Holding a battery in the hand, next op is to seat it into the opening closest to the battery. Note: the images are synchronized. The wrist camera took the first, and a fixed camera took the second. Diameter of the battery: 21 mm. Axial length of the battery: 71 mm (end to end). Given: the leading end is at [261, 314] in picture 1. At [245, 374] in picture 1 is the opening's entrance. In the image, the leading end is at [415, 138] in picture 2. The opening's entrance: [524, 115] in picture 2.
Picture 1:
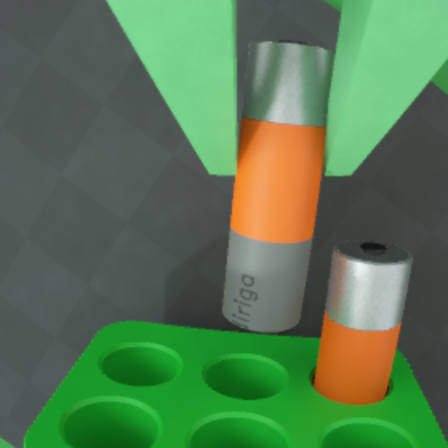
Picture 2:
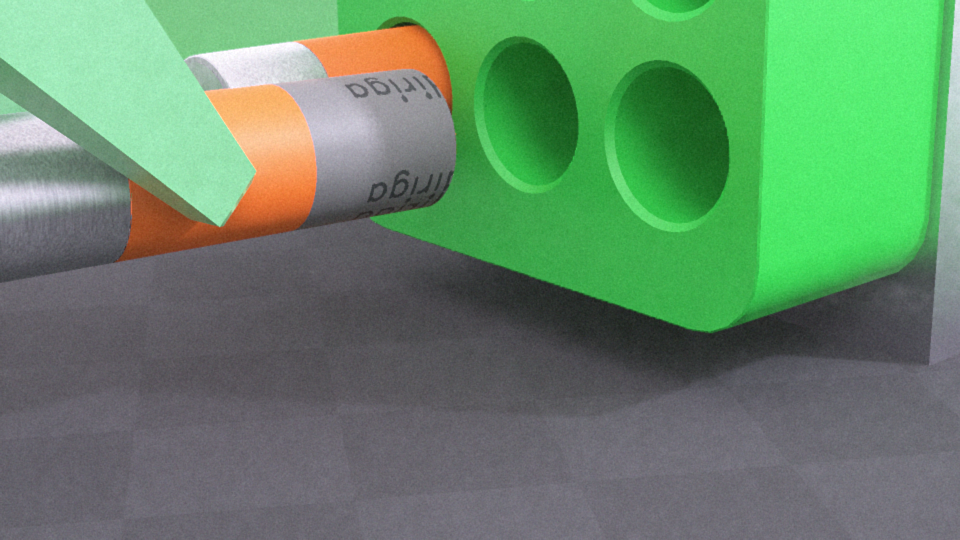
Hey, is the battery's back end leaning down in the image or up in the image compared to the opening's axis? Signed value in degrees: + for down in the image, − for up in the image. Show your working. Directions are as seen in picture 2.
Leading end at [415, 138]
50 mm back along its center line: [109, 183]
If it were straight, that would be at [114, 195]
The difference has a component of 13.6 px up in the image
At about 7.63 px/mm, that's 13.6 / 7.63 = 1.8 mm
Its back end leans asin(1.8 / 50) = 2° that way, so its leading end points down in the image
=> -2
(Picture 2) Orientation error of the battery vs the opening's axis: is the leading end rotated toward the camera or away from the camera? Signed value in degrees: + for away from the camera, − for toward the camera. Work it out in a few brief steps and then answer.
Leading end at [415, 138]
50 mm back along its center line: [109, 183]
If it were straight, that would be at [114, 195]
The difference has a component of 3.3 px away from the camera
At about 3.35 px/mm, that's 3.3 / 3.35 = 1.0 mm
Its back end leans asin(1.0 / 50) = 1° that way, so its leading end points toward the camera
=> -1
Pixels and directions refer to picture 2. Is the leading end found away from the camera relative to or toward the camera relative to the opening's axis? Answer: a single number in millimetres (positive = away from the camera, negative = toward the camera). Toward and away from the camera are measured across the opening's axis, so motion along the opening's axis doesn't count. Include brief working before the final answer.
Picture 2: leading end at [415, 138], opening at [524, 115]
Picture 1: leading end at [261, 314], opening at [245, 374]
Let g be the gap along the axis, d the offset away from picture 2's camera, and s the offset downward in picture 2
s ≈ 0.3 mm
In picture 2 it looks 16.6 mm out along the axis: 0.76 g + 0.65 d = 16.6
In picture 1 it looks 2.8 mm across the axis (right is positive): 0.96 d - 0.27 s = 2.8
Solving: g = 19.3 mm, d = 3.0 mm
=> 3.0
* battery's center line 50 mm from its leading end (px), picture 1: [283, 128]
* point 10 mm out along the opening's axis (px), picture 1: [248, 344]
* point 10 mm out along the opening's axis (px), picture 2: [475, 124]
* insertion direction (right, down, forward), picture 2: [0.77, -0.20, 0.61]
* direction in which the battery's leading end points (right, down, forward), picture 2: [0.79, -0.17, 0.60]
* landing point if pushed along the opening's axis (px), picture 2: [512, 119]
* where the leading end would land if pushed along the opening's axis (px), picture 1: [255, 373]
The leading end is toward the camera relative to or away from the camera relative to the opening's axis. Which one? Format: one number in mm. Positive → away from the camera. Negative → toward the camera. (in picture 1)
1.1
